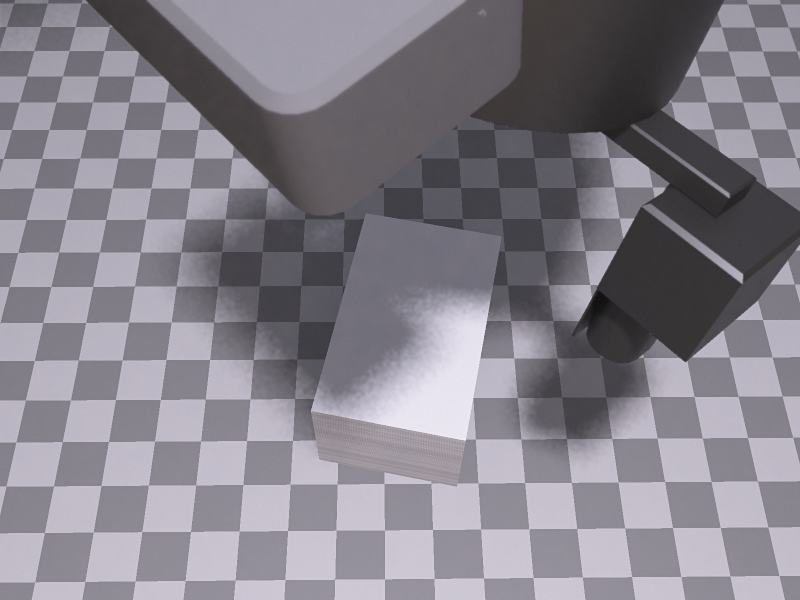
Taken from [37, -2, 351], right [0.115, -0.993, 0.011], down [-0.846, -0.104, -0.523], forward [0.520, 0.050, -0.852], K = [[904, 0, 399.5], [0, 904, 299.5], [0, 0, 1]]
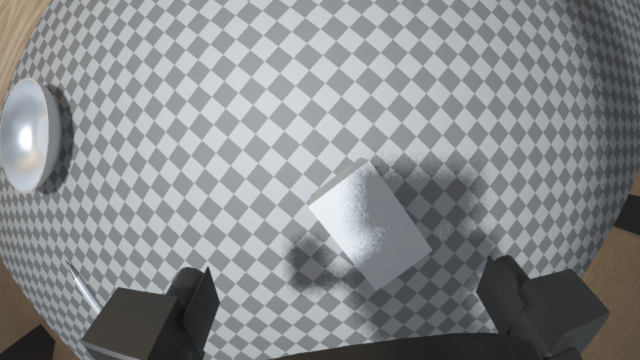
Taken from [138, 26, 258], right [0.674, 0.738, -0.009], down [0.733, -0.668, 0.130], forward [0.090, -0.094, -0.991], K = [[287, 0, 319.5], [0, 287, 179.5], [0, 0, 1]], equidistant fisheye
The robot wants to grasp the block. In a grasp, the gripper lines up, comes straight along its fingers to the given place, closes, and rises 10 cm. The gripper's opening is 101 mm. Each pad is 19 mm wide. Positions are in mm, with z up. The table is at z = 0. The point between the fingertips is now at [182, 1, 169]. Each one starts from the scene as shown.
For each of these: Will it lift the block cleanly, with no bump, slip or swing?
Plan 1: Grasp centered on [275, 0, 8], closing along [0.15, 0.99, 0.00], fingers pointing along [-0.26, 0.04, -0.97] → No.
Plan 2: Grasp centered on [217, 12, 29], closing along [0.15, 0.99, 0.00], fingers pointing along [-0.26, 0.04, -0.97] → Yes.
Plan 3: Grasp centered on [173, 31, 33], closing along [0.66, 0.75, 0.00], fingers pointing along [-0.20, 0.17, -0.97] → No.
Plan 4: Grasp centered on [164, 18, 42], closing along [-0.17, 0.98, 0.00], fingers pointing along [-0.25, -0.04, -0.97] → No.
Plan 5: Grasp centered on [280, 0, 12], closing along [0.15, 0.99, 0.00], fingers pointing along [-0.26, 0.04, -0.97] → No.
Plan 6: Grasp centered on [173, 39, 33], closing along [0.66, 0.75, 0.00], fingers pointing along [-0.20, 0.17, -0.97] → No.
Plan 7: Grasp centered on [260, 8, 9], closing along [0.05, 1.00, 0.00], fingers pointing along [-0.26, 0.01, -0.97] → Yes.
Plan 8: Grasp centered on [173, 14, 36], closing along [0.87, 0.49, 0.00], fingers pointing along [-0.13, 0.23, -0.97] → No.
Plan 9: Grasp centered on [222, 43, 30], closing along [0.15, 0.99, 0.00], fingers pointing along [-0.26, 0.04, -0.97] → No.
